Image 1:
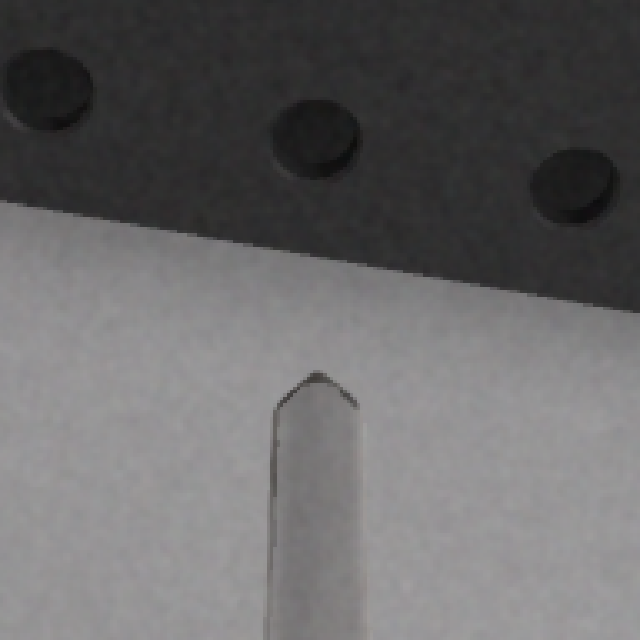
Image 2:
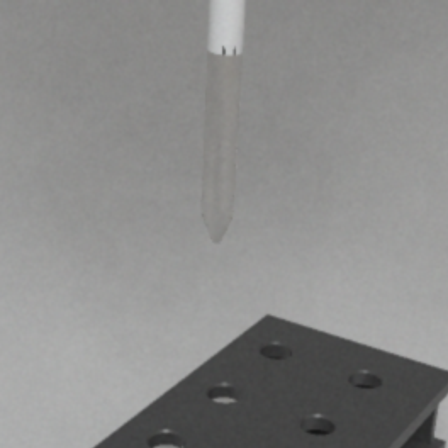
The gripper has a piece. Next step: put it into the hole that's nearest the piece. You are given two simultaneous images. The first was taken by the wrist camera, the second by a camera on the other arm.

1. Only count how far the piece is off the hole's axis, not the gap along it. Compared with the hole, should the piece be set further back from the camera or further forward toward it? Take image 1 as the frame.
Further forward
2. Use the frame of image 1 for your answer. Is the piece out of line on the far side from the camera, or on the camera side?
On the far side from the camera, 4 mm.
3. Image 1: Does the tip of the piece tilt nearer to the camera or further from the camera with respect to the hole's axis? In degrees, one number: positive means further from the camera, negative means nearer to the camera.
1
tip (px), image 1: (318, 381)
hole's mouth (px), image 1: (313, 142)
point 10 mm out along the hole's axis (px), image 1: (314, 182)
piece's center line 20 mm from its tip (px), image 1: (317, 498)
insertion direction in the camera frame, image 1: [-0.02, -0.57, 0.82]
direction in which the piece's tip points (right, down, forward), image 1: [-0.01, -0.56, 0.83]
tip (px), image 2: (216, 241)
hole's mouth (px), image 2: (224, 392)
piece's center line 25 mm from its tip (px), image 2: (220, 147)
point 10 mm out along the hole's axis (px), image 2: (225, 361)
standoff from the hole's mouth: 0.045 m
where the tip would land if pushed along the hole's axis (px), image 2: (212, 390)
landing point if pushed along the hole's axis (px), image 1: (314, 172)
